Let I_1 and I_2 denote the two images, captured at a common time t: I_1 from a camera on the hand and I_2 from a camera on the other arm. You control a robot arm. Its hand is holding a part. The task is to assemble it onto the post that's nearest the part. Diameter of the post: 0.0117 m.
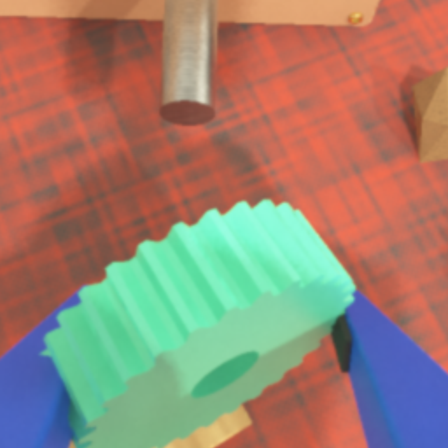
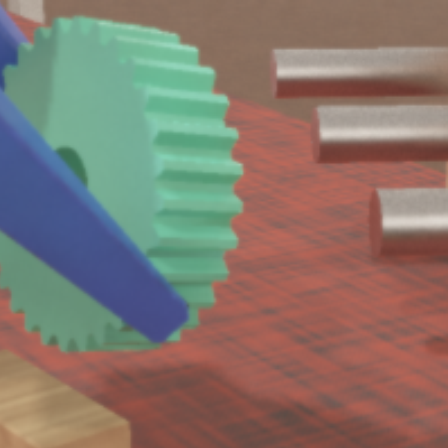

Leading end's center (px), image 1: (182, 302)
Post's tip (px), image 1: (187, 113)
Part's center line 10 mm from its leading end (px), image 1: (210, 349)
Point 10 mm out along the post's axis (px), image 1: (185, 158)
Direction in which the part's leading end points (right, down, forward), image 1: [-0.51, -0.73, 0.46]
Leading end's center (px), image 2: (141, 193)
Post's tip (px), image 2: (375, 223)
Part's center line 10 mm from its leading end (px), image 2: (91, 190)
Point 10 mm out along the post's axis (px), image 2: (319, 225)
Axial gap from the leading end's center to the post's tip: 40.6 mm
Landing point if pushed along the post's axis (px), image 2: (377, 187)
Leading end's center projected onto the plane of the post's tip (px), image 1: (189, 98)
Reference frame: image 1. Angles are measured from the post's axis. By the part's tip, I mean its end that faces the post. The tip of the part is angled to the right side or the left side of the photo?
It is angled to the left side.
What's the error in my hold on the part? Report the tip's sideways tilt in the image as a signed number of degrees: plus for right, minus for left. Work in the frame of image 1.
-30°
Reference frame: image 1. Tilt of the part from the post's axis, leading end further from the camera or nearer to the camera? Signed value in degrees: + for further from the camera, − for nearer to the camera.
16
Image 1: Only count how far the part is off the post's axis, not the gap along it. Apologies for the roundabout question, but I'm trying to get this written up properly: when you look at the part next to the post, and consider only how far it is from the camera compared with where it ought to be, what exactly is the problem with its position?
It's too close to the camera
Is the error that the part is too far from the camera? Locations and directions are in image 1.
No
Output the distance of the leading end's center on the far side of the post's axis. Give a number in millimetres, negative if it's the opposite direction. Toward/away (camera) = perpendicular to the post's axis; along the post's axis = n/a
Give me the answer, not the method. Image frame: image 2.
-2.4
